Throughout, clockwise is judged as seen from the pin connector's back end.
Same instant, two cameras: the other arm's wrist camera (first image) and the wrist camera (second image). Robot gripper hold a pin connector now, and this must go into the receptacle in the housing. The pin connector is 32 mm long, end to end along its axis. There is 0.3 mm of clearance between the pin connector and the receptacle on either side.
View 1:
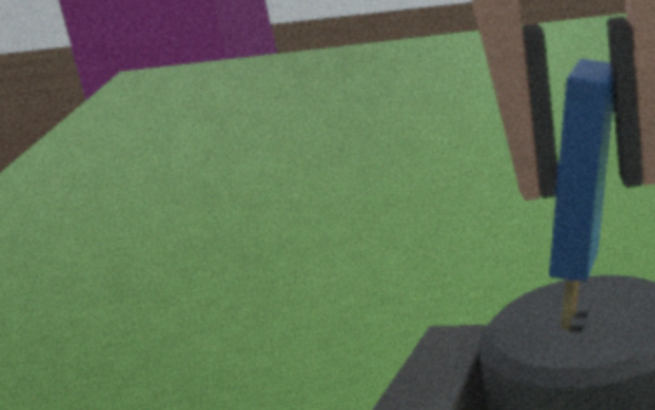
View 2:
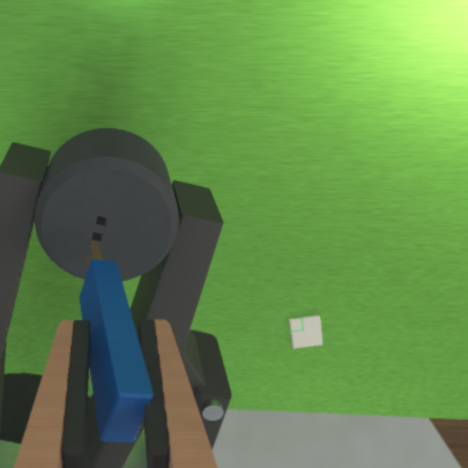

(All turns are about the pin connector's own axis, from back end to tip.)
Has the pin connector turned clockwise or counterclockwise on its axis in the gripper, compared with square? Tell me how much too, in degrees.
17 degrees clockwise
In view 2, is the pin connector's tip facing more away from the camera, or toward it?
away
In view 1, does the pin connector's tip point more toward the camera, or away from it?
away
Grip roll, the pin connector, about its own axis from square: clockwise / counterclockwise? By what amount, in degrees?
17 degrees clockwise
